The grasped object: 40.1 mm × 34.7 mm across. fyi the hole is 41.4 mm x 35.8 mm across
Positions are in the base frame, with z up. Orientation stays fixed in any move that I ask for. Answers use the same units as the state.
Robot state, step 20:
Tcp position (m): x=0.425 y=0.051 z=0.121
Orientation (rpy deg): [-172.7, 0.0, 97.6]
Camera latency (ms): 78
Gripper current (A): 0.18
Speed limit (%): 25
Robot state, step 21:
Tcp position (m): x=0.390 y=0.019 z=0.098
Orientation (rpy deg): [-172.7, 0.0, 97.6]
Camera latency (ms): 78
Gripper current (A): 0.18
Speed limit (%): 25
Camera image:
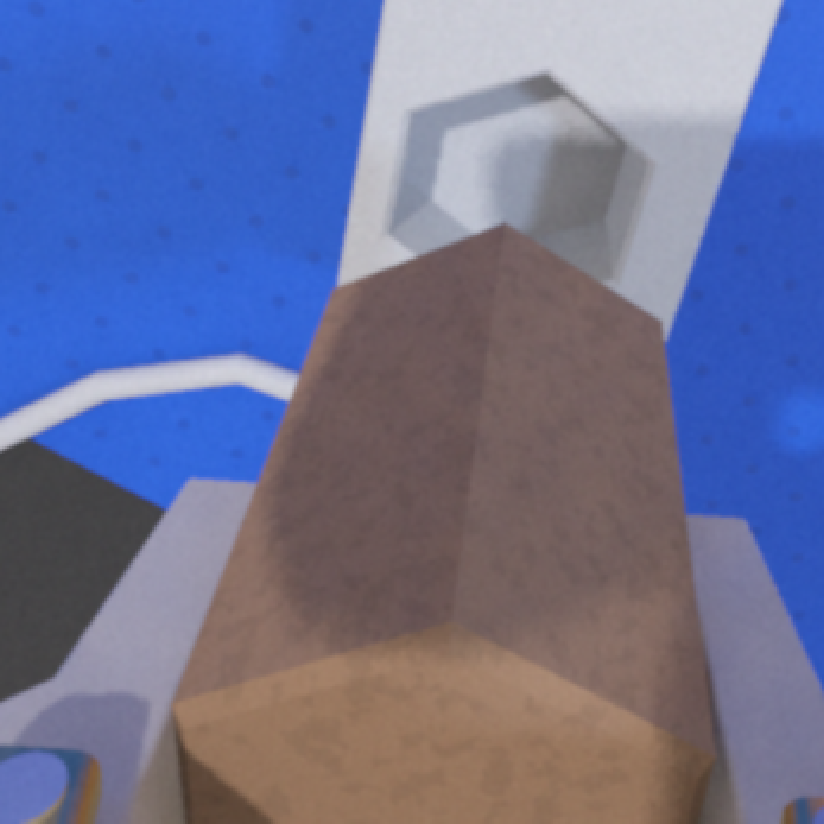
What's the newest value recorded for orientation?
[-172.7, 0.0, 97.6]
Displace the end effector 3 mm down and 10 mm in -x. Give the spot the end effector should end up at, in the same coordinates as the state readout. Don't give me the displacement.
x=0.380 y=0.019 z=0.095
